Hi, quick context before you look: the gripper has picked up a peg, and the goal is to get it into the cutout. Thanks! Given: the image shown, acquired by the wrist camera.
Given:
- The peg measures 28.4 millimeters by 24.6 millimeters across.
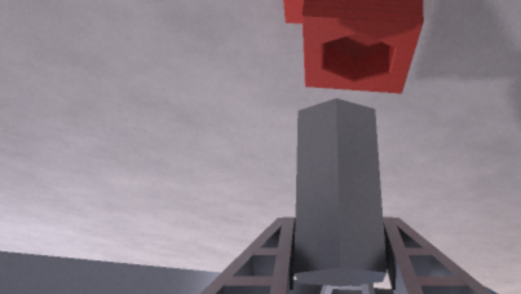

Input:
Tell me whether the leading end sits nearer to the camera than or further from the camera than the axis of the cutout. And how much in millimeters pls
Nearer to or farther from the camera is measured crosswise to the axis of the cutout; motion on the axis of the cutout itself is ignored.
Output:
nearer, 2.1 mm

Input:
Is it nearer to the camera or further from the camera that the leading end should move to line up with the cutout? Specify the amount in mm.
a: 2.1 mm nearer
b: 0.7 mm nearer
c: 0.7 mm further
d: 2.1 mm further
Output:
d

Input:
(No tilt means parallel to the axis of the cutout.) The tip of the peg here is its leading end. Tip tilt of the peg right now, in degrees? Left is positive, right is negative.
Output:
+5°

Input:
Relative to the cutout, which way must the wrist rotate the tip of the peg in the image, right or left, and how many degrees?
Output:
Right, 5 degrees

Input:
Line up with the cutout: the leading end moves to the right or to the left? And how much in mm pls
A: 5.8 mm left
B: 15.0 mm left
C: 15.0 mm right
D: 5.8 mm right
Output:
D

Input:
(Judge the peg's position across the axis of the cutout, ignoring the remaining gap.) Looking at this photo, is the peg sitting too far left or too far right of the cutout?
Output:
It's sitting too far left.

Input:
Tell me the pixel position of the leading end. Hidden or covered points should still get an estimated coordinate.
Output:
[336, 120]

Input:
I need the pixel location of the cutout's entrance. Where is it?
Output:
[357, 59]

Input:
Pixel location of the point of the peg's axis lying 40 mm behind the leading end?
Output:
[339, 242]

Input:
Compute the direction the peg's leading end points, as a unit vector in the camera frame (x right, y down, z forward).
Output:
[0.00, -0.88, 0.48]

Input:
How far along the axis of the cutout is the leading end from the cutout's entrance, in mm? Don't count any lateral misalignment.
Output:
26.9 mm

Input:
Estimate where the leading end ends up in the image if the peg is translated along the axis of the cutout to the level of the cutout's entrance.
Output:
[341, 54]

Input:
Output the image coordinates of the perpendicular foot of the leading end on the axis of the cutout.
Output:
[353, 124]

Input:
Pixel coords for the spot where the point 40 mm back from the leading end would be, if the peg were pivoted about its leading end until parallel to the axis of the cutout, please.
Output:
[327, 241]
